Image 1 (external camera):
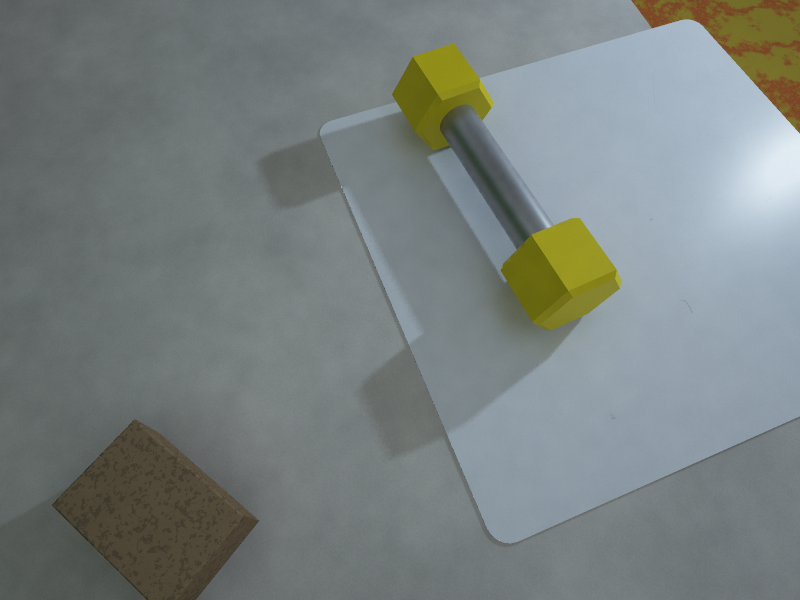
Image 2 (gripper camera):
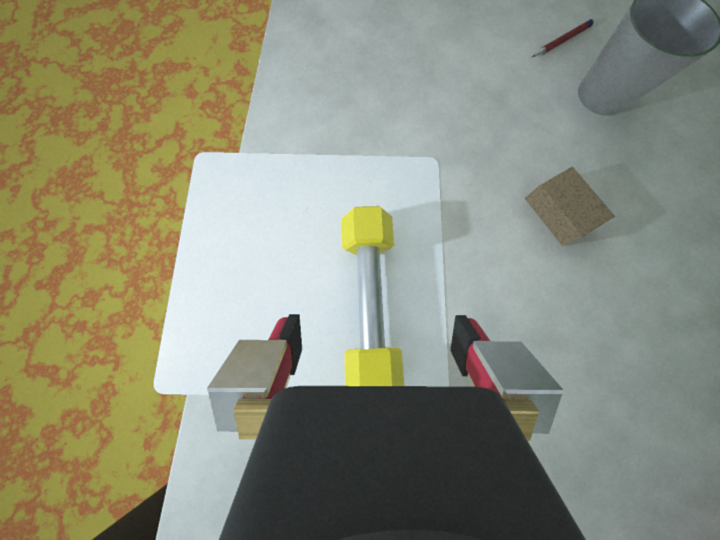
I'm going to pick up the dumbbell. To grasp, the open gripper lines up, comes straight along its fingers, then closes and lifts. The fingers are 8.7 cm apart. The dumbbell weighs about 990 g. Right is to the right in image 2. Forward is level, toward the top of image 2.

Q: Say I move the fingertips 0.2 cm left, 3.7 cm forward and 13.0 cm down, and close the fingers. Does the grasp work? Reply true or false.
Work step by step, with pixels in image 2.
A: Open fingertips: [325, 299] and [408, 300]
Their height above the table: 1.2 cm
Way in: clear.
The fingers overlap it by 3.7 cm from their tips.
Width at the pads: 2.4 cm
Once gripped, the pads press on it head-on.
Weight: about 990 g
Center of mass: [370, 296]
The pads can hold that.
Answer: true

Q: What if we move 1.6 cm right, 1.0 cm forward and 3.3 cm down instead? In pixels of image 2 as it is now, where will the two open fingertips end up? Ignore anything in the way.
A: [335, 319] and [459, 320]

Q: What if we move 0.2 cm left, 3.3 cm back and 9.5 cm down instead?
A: [318, 374] and [418, 375]

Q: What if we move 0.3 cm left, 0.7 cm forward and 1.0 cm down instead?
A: [300, 321] and [441, 322]

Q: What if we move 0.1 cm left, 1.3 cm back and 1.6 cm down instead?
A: [304, 353] and [444, 354]
